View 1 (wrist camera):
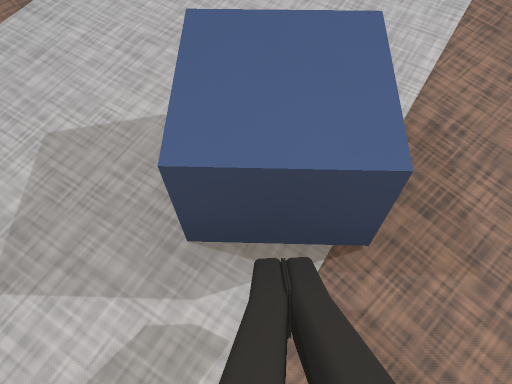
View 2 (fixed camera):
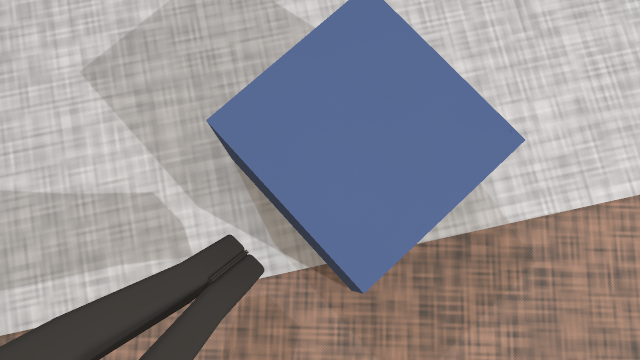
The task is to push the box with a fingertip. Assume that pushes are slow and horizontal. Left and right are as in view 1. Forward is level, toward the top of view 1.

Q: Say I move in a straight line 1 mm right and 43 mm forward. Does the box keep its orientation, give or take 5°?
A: Yes

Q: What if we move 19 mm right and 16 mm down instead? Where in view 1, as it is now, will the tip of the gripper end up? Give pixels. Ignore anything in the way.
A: (328, 292)
